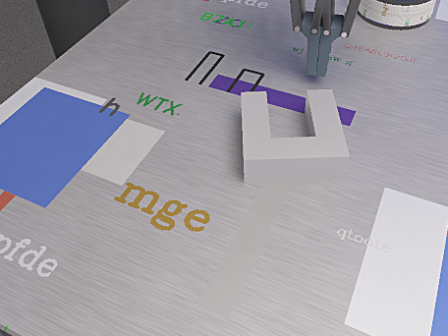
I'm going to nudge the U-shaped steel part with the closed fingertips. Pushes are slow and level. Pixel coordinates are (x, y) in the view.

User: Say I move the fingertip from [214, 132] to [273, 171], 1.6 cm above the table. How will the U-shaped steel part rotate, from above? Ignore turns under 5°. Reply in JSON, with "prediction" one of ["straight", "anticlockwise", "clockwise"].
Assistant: {"prediction": "anticlockwise"}

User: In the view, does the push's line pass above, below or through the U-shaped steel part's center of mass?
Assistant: Below it
